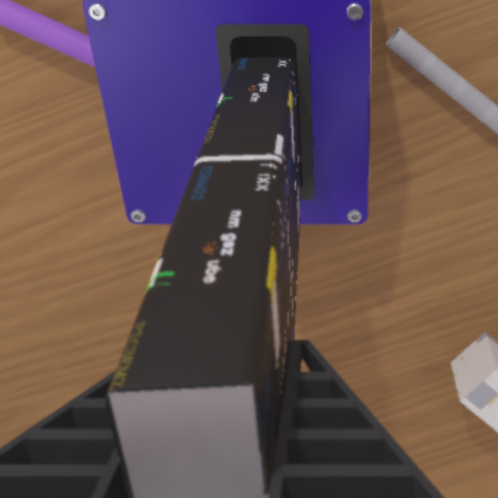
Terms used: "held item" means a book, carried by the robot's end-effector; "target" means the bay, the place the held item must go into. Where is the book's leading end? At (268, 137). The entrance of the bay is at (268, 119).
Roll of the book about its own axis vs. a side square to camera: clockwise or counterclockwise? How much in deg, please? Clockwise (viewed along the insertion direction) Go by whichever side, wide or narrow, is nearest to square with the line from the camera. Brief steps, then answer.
Across its leading end, its midline runs from (239, 138) to (298, 136)
Square to the camera, that would run from (239, 132) to (298, 141)
So it's rolled about 12° counterclockwise
Answer: 12° counterclockwise
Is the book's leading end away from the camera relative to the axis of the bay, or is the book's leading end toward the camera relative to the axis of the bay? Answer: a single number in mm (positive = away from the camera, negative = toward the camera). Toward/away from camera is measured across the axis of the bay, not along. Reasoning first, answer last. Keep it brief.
Leading end at (268, 137), bay at (268, 119)
Gap along the axis ≈ 1.7 mm
Pushed straight in, it lands at (269, 135)
Its miss has a component of 15.2 px away from the camera
Scale that way ≈ 2.3 px/mm
Offset = 15.2 / 2.3 = 6.6 mm
Answer: 6.6
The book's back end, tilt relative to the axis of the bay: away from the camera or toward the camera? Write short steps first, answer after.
Leading end at (268, 137)
50 mm back along its center line: (254, 224)
If it were straight, that would be at (244, 228)
The difference has a component of 6.1 px toward the camera
At about 2.71 px/mm, that's 6.1 / 2.71 = 2.3 mm
Its back end leans asin(2.3 / 50) = 3° that way, so its leading end points away from the camera
Answer: Toward
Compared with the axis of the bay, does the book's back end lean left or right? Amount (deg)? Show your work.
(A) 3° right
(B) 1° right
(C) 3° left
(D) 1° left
Leading end at (268, 137)
50 mm back along its center line: (254, 224)
If it were straight, that would be at (244, 228)
The difference has a component of 8.0 px right
At about 3.46 px/mm, that's 8.0 / 3.46 = 2.3 mm
Its back end leans asin(2.3 / 50) = 3° that way, so its leading end points left
Answer: A
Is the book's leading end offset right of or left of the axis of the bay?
Right
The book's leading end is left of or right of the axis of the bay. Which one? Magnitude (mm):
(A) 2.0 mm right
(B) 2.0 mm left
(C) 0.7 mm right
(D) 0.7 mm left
A
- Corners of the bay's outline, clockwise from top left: (228, 36), (296, 36), (303, 191), (243, 191)
